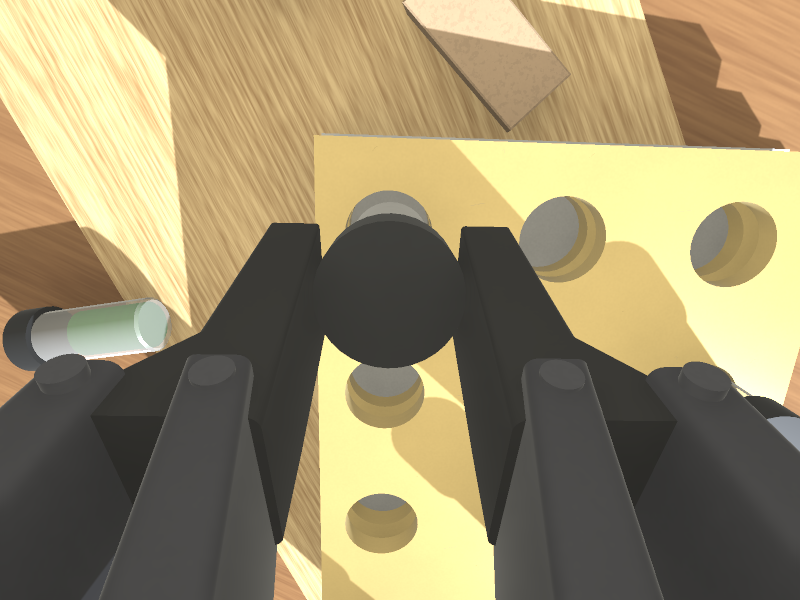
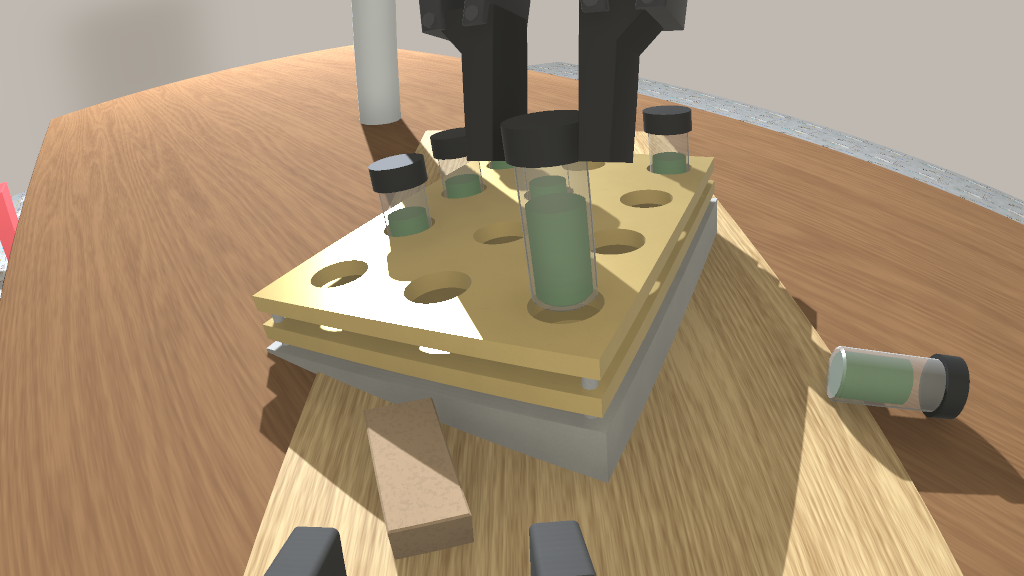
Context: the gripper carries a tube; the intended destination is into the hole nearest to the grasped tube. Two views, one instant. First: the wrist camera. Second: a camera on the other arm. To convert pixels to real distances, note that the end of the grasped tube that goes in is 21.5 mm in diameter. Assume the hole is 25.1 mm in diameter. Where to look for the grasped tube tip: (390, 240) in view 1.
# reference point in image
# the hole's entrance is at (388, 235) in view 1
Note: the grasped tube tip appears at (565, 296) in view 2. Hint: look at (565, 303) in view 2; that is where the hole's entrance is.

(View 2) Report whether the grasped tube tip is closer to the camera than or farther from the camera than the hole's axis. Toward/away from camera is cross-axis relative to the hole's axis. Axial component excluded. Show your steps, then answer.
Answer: Tip at (565, 296), hole at (565, 303)
Gap along the axis ≈ 1.9 mm
Pushed straight in, it lands at (565, 301)
Its miss has a component of 1.9 px farther from the camera
Scale that way ≈ 1.53 px/mm
Offset = 1.9 / 1.53 = 1.2 mm
=> farther
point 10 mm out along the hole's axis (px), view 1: (388, 241)
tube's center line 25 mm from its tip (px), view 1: (390, 258)
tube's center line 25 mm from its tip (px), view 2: (557, 223)
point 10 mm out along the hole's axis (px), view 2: (562, 275)
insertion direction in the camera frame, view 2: [0.13, 0.88, 0.46]
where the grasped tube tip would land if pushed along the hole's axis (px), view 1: (390, 239)
